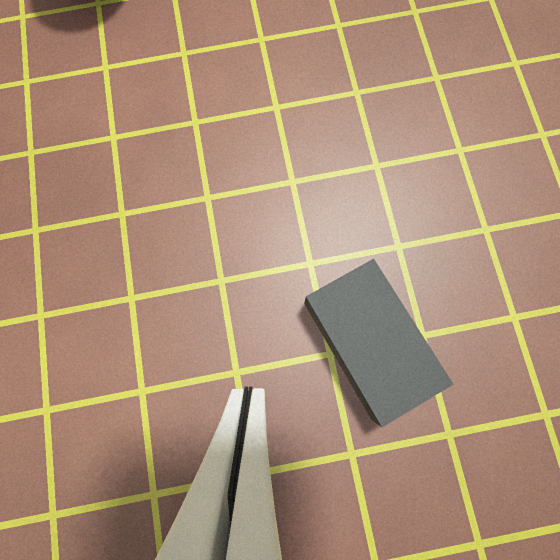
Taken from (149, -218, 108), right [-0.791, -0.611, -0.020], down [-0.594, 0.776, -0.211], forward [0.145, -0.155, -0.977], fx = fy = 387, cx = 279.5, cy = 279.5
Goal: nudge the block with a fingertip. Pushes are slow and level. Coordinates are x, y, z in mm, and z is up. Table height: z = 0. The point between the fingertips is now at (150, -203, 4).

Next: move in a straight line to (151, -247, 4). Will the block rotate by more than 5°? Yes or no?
Yes
